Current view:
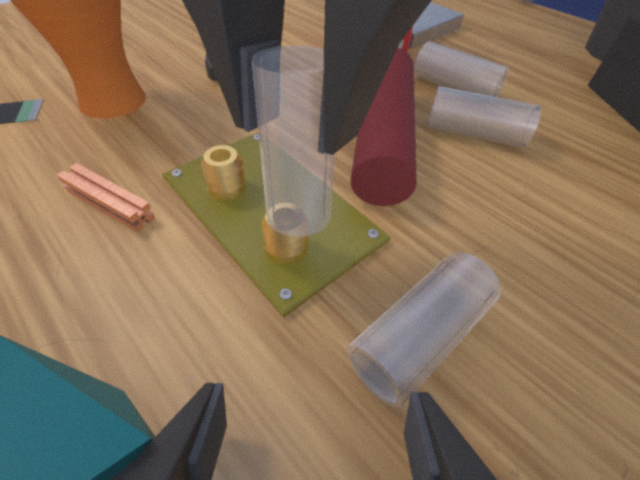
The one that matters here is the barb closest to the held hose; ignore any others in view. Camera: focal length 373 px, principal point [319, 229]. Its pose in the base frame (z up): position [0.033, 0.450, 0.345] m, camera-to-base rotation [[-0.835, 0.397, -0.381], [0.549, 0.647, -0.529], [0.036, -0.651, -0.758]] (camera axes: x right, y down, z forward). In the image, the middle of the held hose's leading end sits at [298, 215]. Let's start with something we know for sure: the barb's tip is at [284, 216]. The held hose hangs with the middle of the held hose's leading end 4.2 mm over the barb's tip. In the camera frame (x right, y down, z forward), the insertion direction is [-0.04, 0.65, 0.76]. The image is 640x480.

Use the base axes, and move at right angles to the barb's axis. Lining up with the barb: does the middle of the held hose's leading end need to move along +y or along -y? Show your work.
Move right ≈ -5.2 mm, along [-0.87, 0.49, 0.00]
Move farther from the camera ≈ 3.8 mm, along [-0.49, -0.87, 0.00]
y: -5.2 × 0.49 + 3.8 × -0.87 = -5.9 mm
So: -y

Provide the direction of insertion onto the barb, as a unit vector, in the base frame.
[0.00, 0.00, -1.00]

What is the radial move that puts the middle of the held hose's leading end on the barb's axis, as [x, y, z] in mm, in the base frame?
[2.7, -5.8, 0.0]

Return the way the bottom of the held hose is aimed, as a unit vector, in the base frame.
[0.06, 0.12, -0.99]

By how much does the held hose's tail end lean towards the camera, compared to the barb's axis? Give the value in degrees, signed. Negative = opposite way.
-8

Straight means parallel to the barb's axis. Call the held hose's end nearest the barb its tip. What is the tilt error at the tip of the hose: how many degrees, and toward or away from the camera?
8° toward the camera

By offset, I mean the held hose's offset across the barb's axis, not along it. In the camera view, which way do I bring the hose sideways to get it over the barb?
To the left

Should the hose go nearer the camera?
No

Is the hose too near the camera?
Yes
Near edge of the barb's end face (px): [284, 230]
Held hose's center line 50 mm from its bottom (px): [295, 71]
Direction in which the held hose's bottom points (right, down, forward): [-0.02, 0.75, 0.66]
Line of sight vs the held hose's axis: 50°
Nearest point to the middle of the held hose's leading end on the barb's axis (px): [284, 208]
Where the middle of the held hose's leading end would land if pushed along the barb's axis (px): [299, 223]
